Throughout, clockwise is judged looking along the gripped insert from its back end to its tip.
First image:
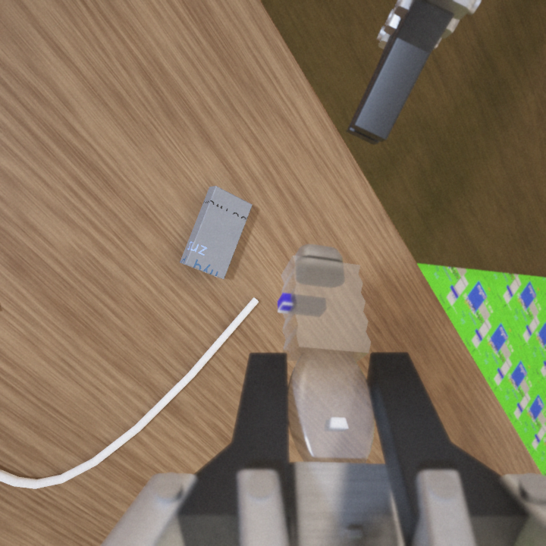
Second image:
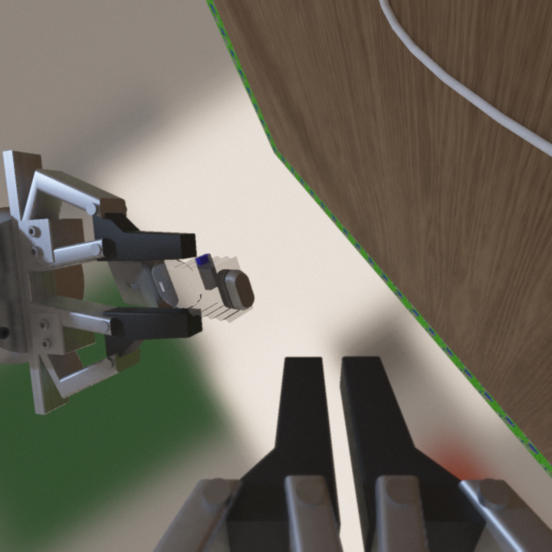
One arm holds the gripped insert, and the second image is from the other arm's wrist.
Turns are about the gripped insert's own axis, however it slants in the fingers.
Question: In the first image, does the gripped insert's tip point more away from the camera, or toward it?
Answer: Away

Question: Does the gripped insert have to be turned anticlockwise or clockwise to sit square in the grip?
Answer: Anticlockwise

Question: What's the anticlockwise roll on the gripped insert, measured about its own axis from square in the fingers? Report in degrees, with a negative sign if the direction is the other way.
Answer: -17
